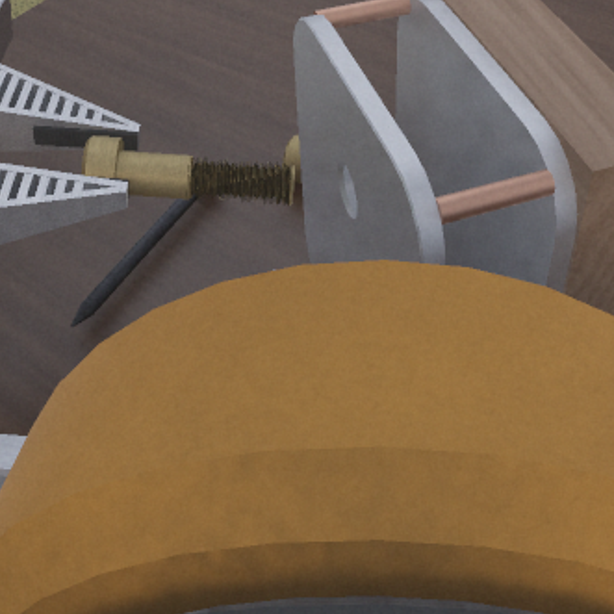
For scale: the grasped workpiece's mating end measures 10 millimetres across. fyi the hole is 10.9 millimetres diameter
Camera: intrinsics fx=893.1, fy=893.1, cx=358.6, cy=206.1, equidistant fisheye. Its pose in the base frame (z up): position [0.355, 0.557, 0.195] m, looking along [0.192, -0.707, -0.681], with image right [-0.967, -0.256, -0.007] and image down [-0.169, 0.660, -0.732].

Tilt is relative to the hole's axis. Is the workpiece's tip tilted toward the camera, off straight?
Yes.
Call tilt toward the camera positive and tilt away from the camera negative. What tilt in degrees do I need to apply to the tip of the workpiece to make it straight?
-6°
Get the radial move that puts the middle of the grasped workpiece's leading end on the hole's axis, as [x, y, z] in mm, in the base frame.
[-4.1, 5.8, 1.1]
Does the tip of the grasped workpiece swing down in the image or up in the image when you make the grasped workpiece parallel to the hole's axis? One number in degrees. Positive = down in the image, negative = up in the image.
-18
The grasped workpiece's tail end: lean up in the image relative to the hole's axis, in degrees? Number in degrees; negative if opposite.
18
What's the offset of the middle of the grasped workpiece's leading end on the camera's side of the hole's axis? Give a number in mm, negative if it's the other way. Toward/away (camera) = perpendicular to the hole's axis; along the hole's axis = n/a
-6
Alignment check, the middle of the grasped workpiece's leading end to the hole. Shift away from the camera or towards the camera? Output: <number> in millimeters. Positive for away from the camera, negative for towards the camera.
-6
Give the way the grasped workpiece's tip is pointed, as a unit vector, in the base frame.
[-0.94, -0.31, -0.16]
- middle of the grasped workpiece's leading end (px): (292, 184)
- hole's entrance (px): (347, 190)
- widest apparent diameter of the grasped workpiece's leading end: 43 px
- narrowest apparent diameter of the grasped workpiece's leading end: 3 px
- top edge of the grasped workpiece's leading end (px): (294, 163)
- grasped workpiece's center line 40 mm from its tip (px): (113, 172)
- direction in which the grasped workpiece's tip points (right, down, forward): [0.99, 0.07, 0.15]
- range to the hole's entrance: 19.5 cm
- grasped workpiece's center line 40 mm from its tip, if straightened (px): (117, 228)
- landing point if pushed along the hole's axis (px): (336, 173)
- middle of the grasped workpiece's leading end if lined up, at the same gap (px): (301, 201)
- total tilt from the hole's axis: 19°
